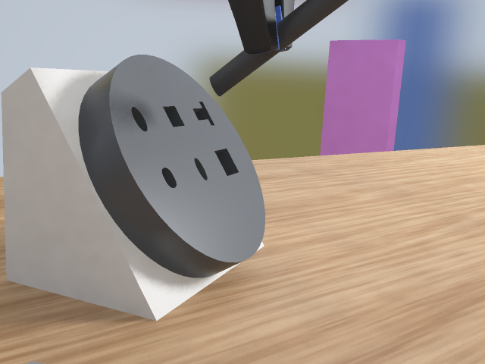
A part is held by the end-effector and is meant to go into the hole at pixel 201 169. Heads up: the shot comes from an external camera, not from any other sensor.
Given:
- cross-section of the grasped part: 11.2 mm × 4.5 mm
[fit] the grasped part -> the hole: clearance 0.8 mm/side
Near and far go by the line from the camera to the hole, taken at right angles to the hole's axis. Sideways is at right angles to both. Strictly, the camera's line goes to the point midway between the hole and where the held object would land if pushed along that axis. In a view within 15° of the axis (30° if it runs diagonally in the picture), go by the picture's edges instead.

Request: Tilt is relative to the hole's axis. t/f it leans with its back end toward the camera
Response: true
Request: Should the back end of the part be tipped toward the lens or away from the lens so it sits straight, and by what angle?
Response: Away from the lens, 10°
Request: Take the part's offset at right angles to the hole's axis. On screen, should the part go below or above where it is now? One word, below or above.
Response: below
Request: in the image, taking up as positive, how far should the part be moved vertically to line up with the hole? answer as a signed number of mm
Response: -31.0 mm
